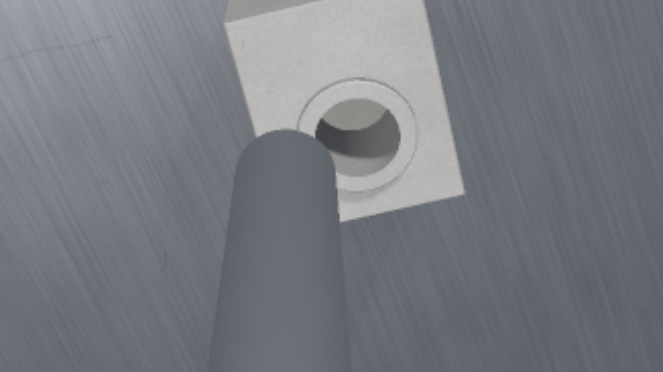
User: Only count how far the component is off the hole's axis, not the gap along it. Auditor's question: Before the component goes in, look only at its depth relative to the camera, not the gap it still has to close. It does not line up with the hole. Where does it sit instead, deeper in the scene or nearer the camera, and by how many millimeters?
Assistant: Nearer the camera, 8 mm
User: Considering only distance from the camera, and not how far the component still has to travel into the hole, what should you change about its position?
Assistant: Move it farther from the camera
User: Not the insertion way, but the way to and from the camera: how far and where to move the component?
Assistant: 8 mm farther from the camera
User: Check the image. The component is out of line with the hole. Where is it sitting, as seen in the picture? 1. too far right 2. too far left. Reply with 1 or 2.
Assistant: 2
